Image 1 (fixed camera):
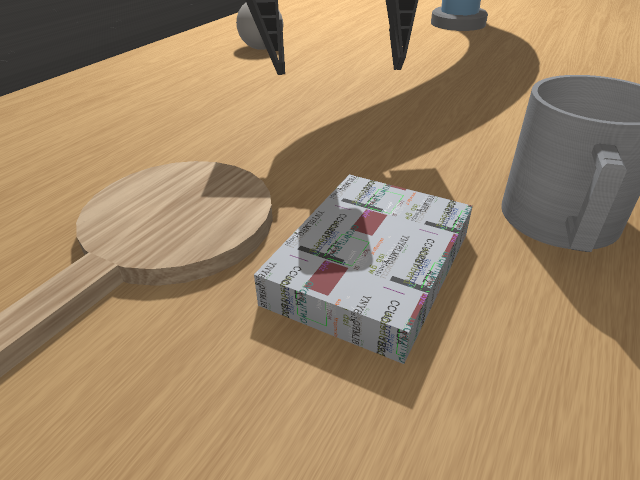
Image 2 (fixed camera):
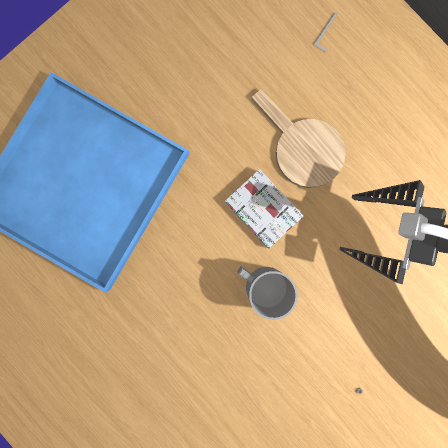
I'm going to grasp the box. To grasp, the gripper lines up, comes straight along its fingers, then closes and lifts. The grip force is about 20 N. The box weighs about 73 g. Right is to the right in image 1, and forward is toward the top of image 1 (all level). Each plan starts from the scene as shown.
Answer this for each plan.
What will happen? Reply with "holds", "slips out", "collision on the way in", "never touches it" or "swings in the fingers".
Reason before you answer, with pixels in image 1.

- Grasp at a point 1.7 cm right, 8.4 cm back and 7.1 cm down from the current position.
Open fingertips: (307, 205) and (425, 198)
Their height above the table: 1.3 cm
Way in: clear.
The fingers overlap it by 2.3 cm from their tips.
They meet a corner or a slope.
That's too steep for friction to hold.
Answer: slips out

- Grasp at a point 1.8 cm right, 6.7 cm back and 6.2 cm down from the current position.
Open fingertips: (309, 182) and (424, 176)
Their height above the table: 2.2 cm
Way in: clear.
The fingers overlap it by 0.5 cm from their tips.
They meet a corner or a slope.
That's too steep for friction to hold.
Answer: slips out
